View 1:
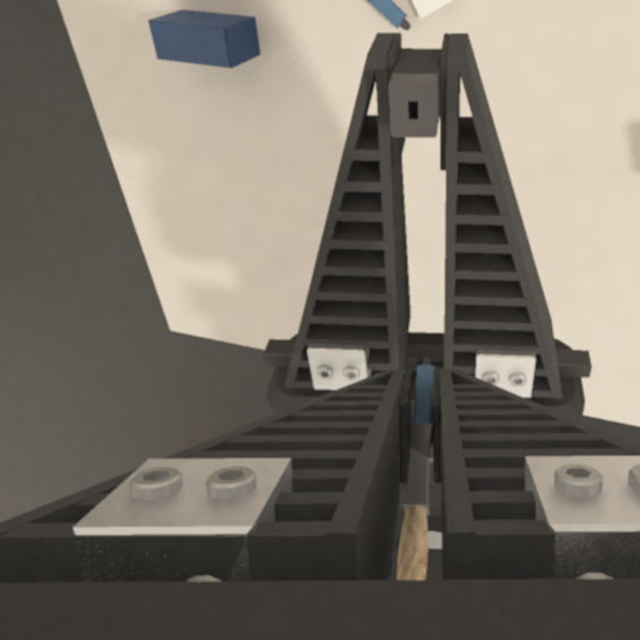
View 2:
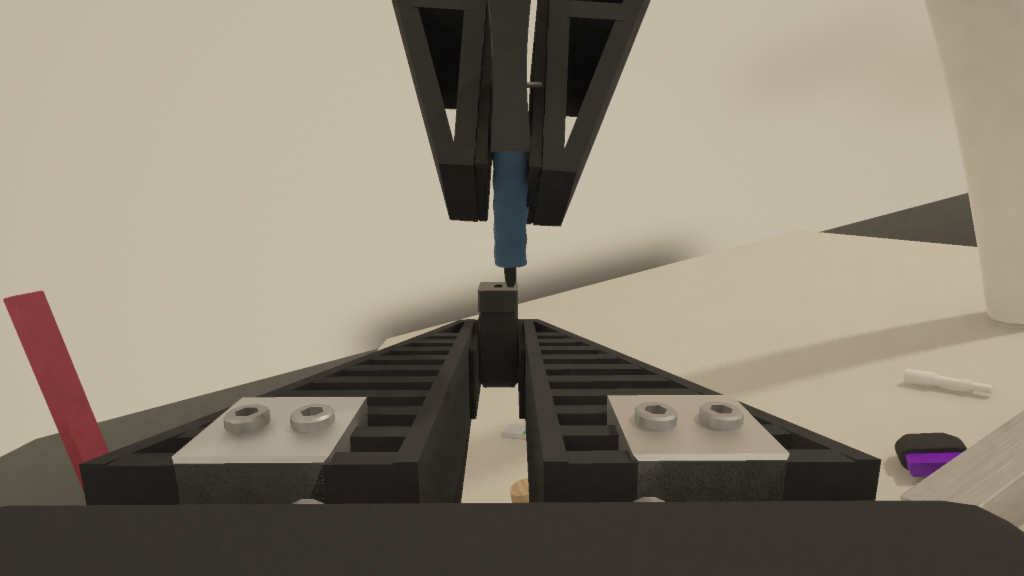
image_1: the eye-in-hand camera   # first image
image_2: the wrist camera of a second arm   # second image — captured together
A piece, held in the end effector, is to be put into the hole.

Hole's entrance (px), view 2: (498, 286)
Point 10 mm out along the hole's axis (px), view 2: (498, 248)
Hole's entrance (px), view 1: (413, 110)
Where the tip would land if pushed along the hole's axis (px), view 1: (430, 328)
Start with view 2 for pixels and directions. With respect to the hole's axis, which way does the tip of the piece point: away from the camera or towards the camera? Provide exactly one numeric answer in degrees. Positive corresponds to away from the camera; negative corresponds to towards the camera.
16.1
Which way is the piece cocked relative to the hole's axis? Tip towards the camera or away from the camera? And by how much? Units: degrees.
Away, 16.1°
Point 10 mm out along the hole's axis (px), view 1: (409, 128)
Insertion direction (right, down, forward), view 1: [0.06, -0.63, 0.77]
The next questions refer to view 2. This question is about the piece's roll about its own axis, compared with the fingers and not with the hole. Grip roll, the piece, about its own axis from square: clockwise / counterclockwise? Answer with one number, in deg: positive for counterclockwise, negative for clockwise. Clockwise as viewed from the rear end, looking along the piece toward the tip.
4.7
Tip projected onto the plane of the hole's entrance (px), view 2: (510, 360)
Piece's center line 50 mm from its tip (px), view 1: (413, 551)
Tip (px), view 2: (510, 284)
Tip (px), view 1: (427, 357)
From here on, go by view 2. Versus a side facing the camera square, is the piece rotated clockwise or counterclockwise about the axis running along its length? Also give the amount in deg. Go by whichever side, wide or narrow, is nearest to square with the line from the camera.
Counterclockwise, 3.6°
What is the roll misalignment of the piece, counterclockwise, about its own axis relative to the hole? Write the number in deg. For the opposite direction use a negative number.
3.7
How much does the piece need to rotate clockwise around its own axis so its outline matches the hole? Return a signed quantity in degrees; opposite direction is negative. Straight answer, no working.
3.7
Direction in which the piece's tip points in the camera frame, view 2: [0.00, 0.89, 0.46]
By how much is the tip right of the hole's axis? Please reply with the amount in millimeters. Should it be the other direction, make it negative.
2
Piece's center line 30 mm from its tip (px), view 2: (508, 73)
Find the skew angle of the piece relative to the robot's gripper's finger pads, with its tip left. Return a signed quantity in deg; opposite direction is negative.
-3.5
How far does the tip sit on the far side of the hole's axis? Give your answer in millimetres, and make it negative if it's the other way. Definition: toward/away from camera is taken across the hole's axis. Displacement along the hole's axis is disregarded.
-61
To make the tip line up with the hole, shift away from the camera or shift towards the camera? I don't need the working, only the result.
Away
